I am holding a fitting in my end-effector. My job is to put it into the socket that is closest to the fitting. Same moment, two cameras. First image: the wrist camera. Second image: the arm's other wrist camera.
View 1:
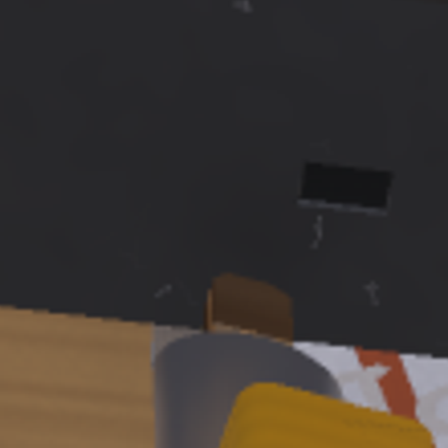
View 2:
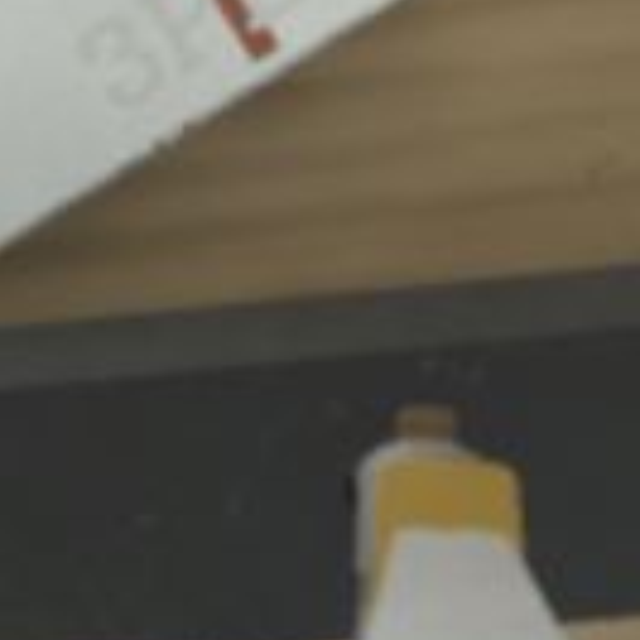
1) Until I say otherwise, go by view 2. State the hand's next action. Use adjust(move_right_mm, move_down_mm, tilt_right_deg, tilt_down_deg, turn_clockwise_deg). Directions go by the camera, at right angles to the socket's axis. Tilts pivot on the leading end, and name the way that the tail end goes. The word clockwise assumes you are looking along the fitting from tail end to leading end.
adjust(-3.5, 6.2, -1, -14, -9)
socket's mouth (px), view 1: (346, 188)
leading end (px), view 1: (246, 288)
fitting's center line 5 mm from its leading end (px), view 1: (247, 336)
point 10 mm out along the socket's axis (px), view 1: (346, 326)
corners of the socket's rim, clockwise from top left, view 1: (306, 164), (393, 175), (384, 212), (299, 201)
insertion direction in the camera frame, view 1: [0.03, -0.76, 0.65]
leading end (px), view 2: (425, 414)
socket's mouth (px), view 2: (378, 492)
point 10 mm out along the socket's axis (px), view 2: (371, 528)
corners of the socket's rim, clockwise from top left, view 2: (347, 479), (405, 473), (408, 505), (351, 510)
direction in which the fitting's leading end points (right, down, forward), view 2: [-0.01, -0.35, 0.94]
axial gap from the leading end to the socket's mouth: 1.6 mm
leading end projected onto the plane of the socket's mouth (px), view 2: (425, 409)
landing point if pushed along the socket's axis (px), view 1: (247, 267)
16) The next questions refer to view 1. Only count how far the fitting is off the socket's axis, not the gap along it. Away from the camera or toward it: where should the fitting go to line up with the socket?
Toward it
